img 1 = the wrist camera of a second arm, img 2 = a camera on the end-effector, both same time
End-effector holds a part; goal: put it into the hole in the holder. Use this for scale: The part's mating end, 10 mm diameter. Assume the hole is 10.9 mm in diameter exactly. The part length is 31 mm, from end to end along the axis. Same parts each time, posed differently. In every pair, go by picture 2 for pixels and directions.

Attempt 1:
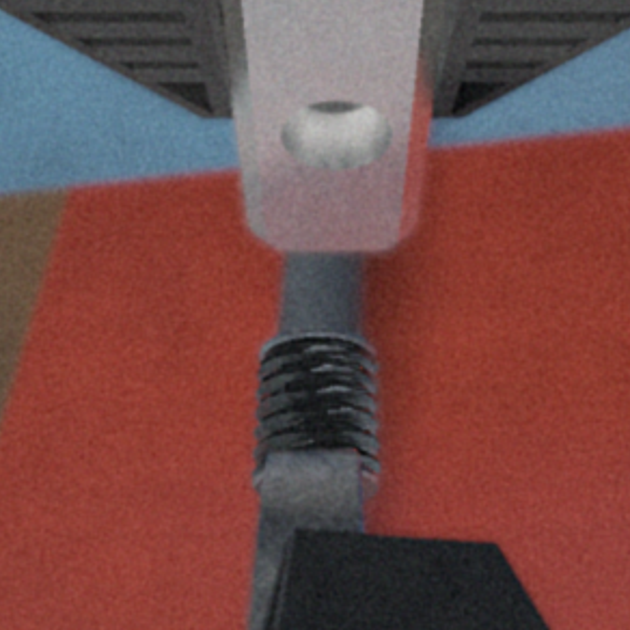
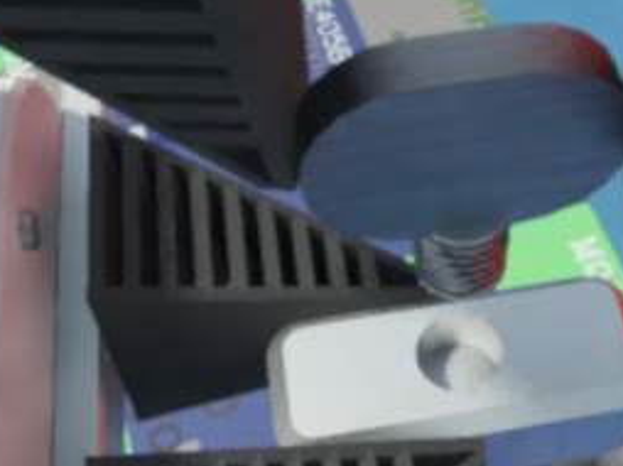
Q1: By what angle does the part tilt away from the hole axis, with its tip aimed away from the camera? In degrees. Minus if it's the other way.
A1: 0.0
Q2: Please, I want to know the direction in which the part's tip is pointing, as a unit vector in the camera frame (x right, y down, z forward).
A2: [0.00, 0.58, 0.81]
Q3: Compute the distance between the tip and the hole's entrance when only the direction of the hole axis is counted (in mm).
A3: 23

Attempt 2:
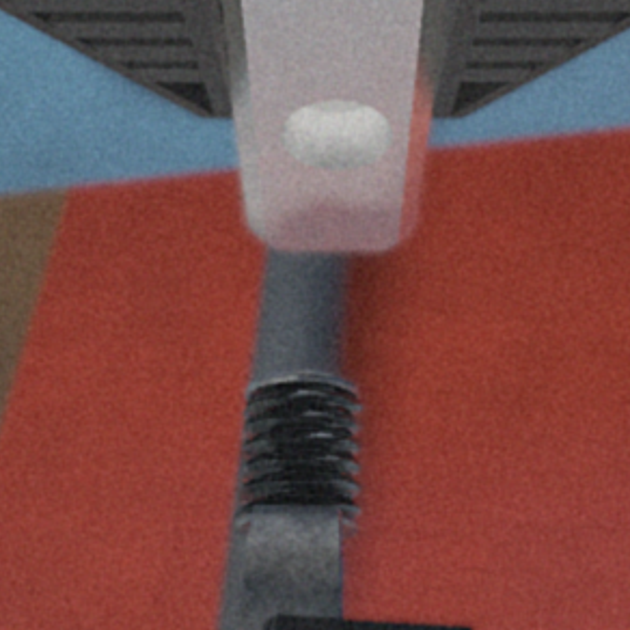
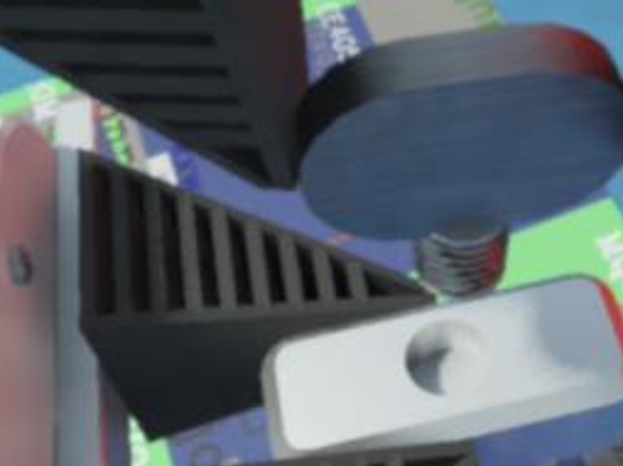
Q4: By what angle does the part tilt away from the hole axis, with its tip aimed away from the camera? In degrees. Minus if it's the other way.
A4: 0.7
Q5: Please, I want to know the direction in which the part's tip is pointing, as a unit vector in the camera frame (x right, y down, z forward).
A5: [0.00, 0.58, 0.81]
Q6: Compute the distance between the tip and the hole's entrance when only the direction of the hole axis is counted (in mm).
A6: 25

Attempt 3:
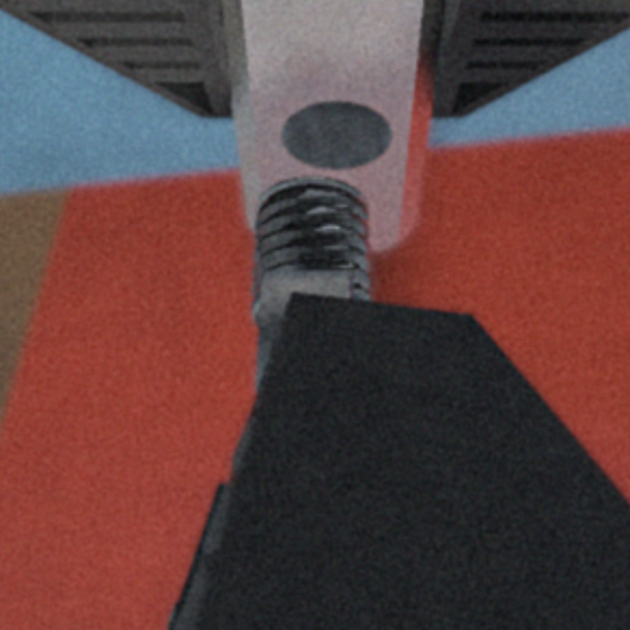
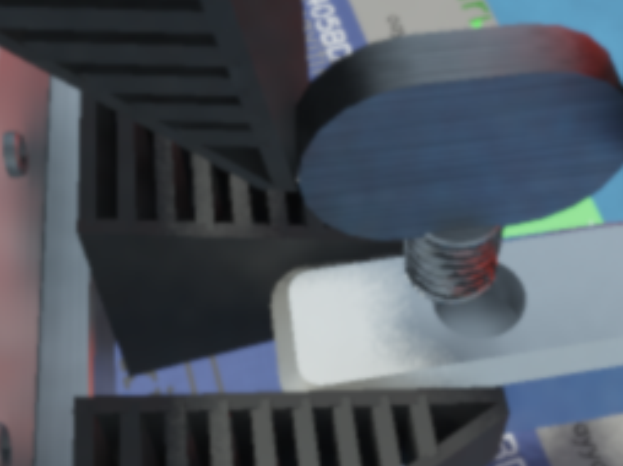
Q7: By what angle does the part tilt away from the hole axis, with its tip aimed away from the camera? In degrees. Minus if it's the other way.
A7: -0.9
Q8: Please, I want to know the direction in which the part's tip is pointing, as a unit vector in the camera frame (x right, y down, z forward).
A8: [-0.05, 0.60, 0.80]
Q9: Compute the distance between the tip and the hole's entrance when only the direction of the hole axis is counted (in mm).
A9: 11

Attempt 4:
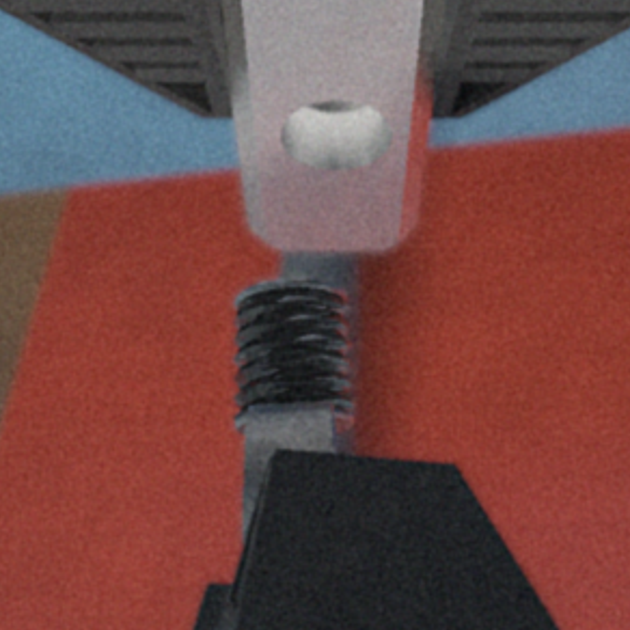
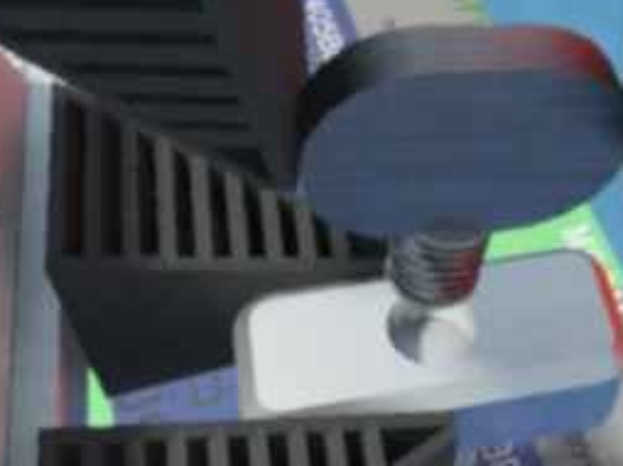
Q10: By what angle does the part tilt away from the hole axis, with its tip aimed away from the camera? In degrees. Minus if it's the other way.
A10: -4.5
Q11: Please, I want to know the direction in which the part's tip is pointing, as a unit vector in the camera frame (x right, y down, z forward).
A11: [-0.14, 0.64, 0.75]
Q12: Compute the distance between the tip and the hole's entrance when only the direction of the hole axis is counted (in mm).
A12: 18

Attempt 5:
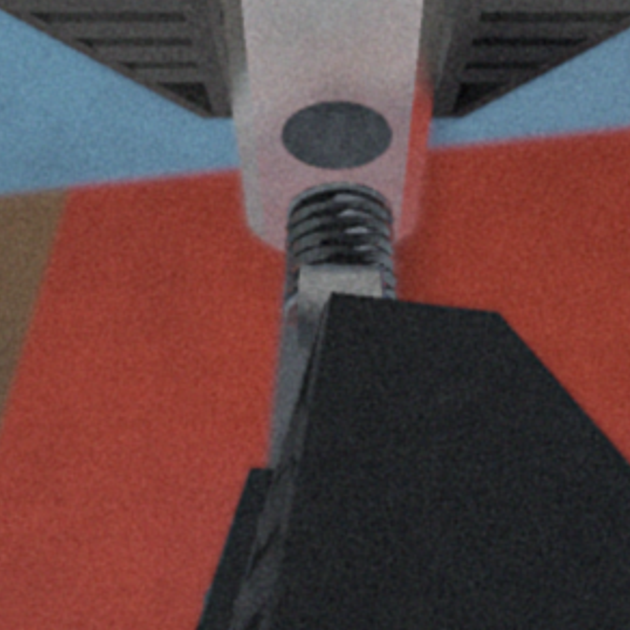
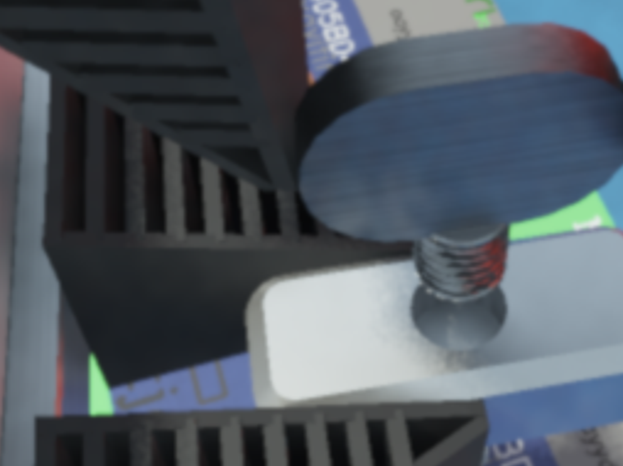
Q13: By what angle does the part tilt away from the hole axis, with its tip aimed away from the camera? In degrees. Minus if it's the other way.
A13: 0.0
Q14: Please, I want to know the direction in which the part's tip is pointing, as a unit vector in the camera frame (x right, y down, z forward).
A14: [0.00, 0.58, 0.81]
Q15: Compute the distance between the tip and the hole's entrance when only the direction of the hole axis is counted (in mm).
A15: 9
